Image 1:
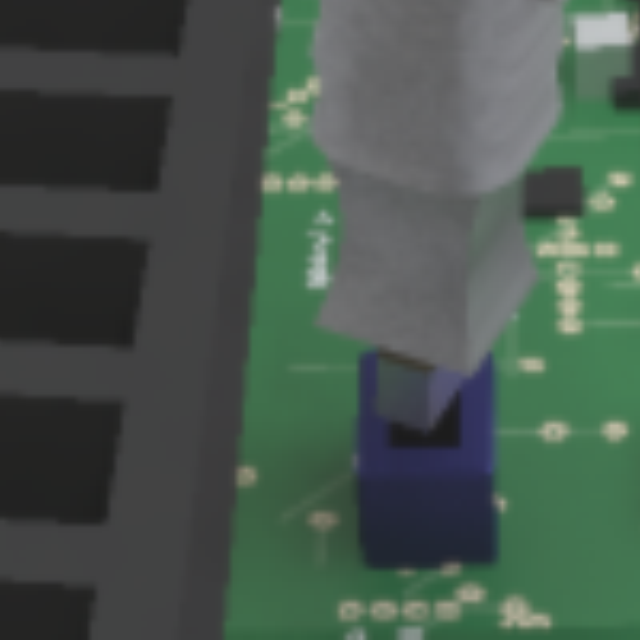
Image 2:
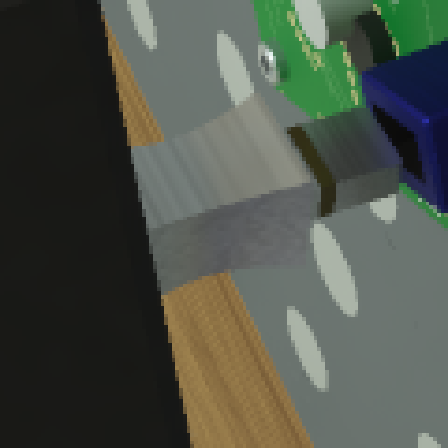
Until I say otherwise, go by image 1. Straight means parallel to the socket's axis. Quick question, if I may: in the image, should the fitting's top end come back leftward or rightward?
It should come back 4° leftward.
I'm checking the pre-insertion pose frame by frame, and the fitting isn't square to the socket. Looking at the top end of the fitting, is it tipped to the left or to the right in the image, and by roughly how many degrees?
To the right, about 4°
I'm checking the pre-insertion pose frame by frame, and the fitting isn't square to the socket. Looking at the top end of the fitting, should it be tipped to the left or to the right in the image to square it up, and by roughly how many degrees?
To the left, about 4°
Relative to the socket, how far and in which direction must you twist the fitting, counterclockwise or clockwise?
Twist it 24° counterclockwise.
